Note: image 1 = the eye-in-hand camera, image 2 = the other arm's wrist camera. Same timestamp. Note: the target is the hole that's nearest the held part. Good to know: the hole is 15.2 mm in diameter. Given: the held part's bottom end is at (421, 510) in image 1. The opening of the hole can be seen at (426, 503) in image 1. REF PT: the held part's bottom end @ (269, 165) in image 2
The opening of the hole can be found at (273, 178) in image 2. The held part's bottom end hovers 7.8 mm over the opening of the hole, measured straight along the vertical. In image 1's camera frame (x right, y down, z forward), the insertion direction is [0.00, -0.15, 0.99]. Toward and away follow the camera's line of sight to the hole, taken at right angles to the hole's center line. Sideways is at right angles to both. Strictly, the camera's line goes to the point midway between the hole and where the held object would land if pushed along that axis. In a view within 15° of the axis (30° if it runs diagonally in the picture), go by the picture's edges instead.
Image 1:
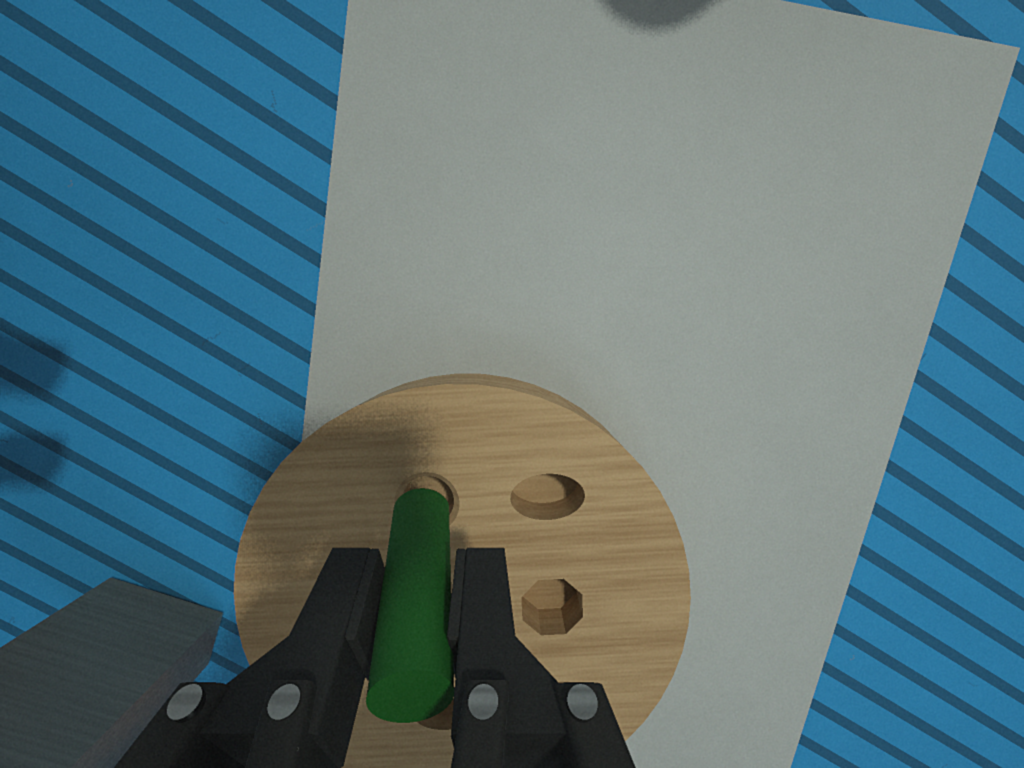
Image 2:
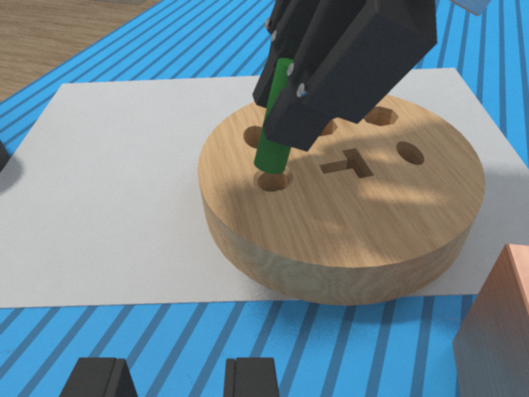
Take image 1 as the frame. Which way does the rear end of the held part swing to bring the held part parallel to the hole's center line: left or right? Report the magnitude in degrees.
left, 14 degrees
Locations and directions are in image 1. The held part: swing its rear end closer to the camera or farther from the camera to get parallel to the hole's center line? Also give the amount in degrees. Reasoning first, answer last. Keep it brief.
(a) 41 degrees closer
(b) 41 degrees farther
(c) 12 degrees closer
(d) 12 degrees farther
Tip at (421, 510)
30 mm back along its center line: (415, 610)
If it were straight, that would be at (391, 575)
The difference has a component of 27.8 px farther from the camera
At about 4.56 px/mm, that's 27.8 / 4.56 = 6.1 mm
Its rear end leans asin(6.1 / 30) = 12° that way, so its tip points closer to the camera
Answer: c
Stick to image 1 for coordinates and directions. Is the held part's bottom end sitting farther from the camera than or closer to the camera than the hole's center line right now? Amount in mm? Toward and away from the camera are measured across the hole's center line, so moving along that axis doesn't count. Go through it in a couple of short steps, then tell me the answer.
Image 1: tip at (421, 510), hole at (426, 503)
Image 2: tip at (269, 165), hole at (273, 178)
Let g be the gap along the axis, d the offset away from image 1's camera, and s the offset to the right in image 1
s ≈ -0.6 mm
In image 1 it looks 2.1 mm out along the axis: 0.44 g + 0.9 d = 2.1
In image 2 it looks 5.8 mm out along the axis: 0.76 g - 0.17 d + 0.63 s = 5.8
Solving: g = 7.8 mm, d = -1.5 mm
Answer: closer, 1.5 mm
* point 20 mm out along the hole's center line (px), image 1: (411, 538)
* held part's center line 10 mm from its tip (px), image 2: (274, 146)
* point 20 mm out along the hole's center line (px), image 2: (271, 143)
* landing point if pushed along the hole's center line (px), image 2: (269, 178)
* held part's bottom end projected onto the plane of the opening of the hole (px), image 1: (427, 498)
